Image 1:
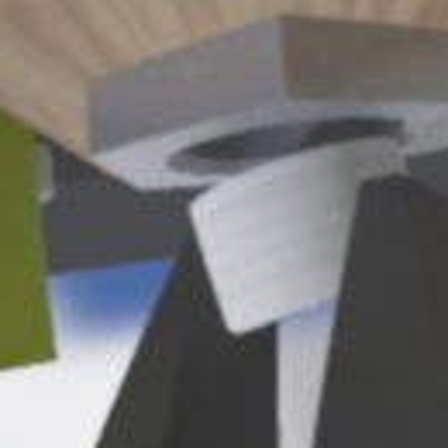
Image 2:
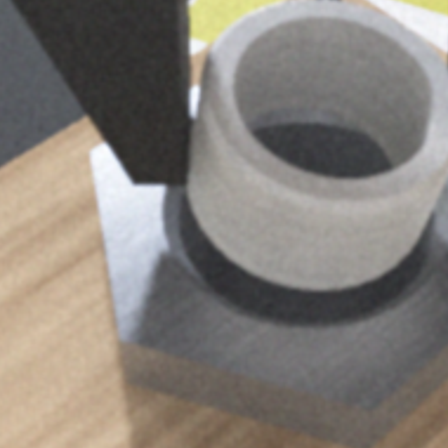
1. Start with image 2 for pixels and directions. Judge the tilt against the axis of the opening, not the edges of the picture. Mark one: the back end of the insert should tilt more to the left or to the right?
left
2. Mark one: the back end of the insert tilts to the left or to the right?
right
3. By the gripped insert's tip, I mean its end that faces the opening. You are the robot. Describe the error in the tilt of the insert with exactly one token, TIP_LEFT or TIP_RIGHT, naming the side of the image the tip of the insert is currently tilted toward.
TIP_LEFT
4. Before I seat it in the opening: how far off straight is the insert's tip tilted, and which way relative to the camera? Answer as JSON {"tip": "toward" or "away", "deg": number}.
{"tip": "away", "deg": 6}
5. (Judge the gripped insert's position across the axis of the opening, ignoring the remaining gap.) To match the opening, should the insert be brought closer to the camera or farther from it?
Closer
